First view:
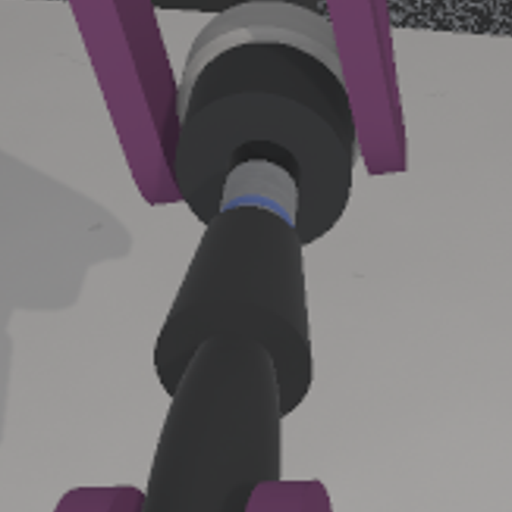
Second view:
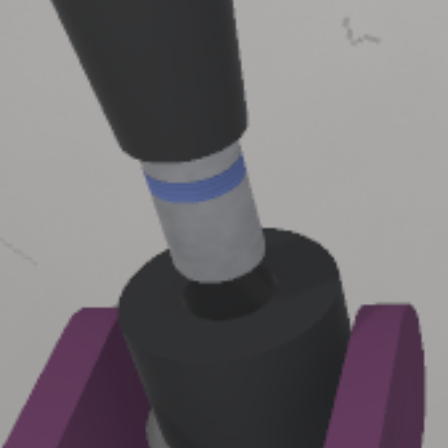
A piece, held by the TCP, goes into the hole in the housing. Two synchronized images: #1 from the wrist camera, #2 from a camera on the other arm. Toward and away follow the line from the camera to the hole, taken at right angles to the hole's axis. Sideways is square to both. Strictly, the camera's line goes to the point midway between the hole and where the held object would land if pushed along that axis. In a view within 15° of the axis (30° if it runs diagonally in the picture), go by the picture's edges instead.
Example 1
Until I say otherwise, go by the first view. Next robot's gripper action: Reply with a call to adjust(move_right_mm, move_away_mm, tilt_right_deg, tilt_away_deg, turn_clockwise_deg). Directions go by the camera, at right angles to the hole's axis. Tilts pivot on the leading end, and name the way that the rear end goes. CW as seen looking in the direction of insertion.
adjust(0.0, -0.1, 0, 0, 0)
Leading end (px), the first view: (261, 191)
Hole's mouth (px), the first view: (264, 174)
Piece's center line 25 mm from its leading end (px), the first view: (243, 307)
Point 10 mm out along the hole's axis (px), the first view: (257, 216)
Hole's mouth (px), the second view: (230, 290)
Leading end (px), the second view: (220, 256)
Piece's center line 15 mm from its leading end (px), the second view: (178, 110)
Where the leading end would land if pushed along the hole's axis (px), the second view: (230, 289)
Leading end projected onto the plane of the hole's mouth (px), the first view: (264, 175)
